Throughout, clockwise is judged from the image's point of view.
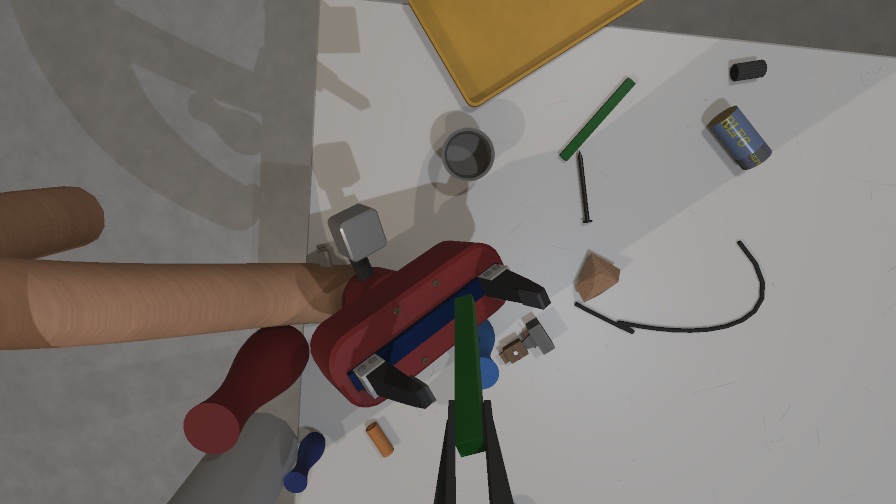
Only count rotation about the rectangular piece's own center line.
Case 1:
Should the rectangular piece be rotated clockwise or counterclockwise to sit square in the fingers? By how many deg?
19 degrees clockwise
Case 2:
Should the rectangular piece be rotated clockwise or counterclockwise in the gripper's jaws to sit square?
Clockwise
